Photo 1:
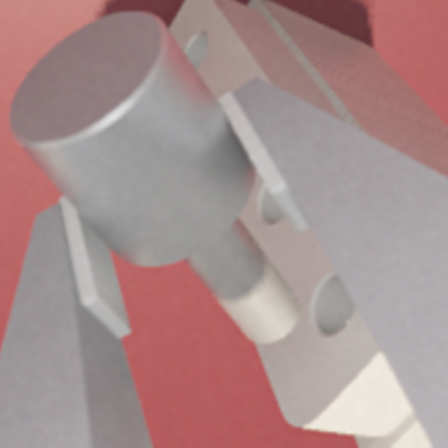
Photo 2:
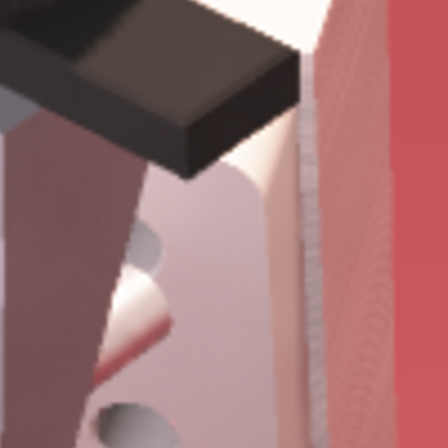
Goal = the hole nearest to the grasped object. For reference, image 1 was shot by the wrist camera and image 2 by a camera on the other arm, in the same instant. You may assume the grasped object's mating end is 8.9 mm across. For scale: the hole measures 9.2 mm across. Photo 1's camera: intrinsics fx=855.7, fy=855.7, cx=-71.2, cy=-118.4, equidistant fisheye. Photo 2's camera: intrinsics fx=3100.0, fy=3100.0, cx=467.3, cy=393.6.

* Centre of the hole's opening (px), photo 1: (332, 302)
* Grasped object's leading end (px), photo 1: (271, 316)
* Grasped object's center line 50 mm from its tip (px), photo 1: (93, 87)
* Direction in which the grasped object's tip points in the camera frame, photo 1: [0.60, 0.77, 0.23]
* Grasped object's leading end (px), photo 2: (139, 302)
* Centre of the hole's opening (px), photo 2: (116, 248)
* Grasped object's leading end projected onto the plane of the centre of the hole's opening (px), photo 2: (158, 250)
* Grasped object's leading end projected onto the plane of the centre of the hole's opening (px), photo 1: (314, 326)
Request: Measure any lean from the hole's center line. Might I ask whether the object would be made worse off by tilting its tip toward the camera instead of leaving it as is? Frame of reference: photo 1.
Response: No
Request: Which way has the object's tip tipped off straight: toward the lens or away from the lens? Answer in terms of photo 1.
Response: Away from the lens, by 18°.
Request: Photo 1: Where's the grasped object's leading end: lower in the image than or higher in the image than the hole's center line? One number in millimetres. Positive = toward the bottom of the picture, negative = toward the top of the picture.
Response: 4.0
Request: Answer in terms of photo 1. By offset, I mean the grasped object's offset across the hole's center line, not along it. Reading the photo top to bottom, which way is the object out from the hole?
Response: Toward the bottom
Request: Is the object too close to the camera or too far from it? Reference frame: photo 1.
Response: Too far
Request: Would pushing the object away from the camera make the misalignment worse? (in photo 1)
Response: Yes
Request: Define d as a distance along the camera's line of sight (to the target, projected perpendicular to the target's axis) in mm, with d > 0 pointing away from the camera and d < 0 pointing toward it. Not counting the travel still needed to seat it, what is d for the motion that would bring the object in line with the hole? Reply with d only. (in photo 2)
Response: 1.9
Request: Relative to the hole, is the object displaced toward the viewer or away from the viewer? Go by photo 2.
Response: Toward the viewer
